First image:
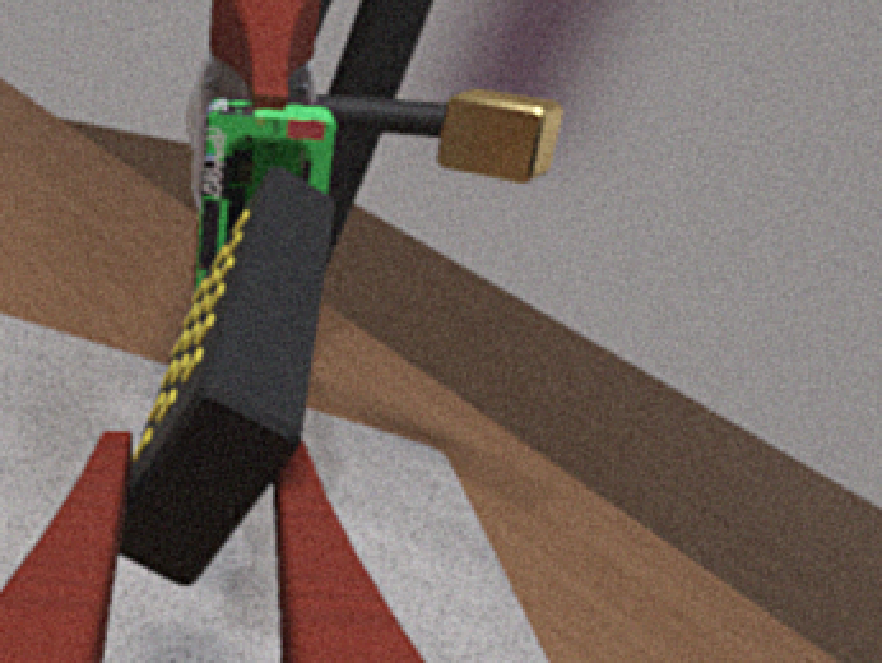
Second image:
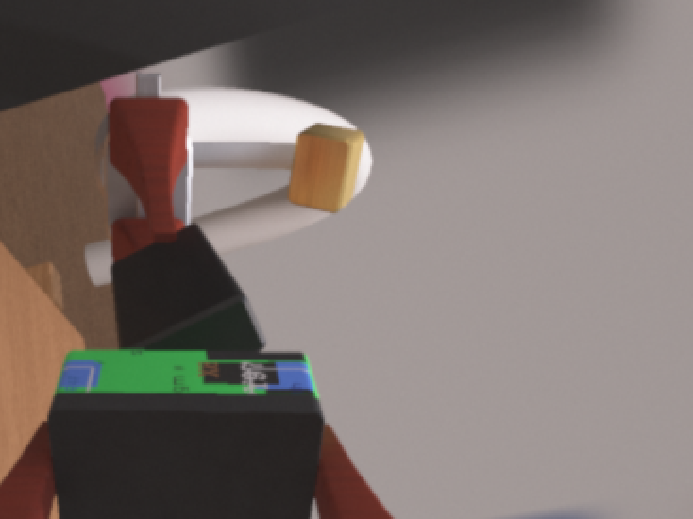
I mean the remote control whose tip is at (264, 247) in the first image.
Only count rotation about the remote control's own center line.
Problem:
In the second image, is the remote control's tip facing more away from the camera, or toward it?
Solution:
Toward
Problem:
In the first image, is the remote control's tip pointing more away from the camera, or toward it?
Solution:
Away
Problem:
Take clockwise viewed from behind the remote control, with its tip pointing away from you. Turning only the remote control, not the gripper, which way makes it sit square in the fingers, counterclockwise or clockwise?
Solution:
Counterclockwise
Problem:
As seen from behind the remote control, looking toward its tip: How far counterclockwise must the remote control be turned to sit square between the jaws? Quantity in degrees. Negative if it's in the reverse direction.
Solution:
26
